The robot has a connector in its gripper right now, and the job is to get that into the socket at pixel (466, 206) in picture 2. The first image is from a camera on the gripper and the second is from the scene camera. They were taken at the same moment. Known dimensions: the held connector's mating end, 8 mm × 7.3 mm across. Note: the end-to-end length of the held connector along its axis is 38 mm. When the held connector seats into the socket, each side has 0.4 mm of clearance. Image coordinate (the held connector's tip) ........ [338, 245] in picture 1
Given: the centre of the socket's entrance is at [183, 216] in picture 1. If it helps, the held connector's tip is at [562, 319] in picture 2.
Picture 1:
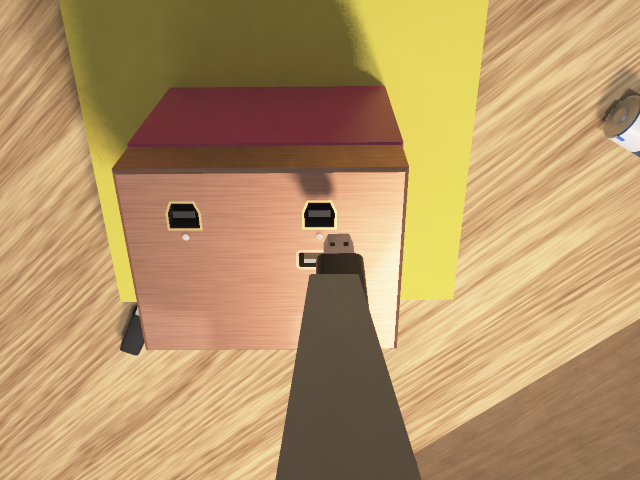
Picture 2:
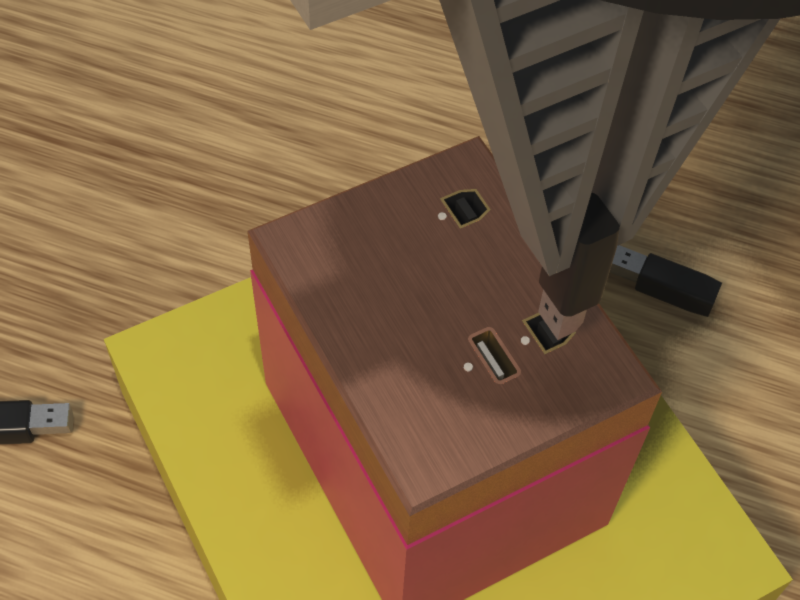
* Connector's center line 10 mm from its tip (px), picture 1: [339, 264]
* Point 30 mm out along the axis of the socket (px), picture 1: [159, 272]
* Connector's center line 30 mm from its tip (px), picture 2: [582, 241]
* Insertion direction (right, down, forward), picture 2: [-0.02, 0.53, 0.85]
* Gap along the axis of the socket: 13 mm
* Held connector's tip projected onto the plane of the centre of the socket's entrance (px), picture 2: [554, 350]
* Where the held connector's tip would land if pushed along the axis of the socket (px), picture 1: [337, 221]
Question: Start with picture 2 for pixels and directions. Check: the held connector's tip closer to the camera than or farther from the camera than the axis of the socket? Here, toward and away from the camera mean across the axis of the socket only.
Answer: Closer
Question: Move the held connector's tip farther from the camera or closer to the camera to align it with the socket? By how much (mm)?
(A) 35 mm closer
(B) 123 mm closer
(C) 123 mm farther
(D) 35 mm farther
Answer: D
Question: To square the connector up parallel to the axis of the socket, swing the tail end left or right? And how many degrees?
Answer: 0°
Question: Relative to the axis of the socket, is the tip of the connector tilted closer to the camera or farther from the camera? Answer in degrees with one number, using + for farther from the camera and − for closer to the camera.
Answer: 0
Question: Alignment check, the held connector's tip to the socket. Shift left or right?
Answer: Left
